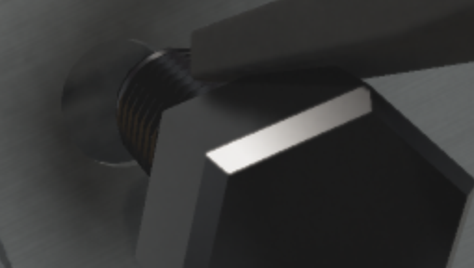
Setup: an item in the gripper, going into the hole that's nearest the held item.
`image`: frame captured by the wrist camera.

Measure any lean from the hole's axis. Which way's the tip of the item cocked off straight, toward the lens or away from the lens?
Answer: Toward
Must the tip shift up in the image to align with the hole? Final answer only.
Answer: No
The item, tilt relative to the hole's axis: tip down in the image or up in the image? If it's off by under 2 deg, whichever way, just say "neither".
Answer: Up
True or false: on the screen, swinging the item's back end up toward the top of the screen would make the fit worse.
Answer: False
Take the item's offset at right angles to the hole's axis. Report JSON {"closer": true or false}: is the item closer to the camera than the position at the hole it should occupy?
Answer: {"closer": false}
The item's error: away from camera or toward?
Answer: Away from the camera.
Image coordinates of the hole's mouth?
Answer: (123, 103)
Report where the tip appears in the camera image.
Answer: (174, 107)
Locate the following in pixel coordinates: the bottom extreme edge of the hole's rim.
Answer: (109, 165)
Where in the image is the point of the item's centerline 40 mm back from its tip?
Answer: (295, 219)
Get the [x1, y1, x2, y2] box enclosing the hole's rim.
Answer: [61, 38, 184, 166]
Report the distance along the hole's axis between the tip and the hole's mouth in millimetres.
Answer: Hard to tell when looking along the axis: about 4 to 20 mm. A side view would settle it.
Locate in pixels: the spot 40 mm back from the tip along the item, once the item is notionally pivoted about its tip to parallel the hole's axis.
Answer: (304, 134)
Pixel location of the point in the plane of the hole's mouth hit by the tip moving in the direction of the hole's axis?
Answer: (150, 102)
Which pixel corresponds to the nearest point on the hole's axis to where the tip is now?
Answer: (146, 108)
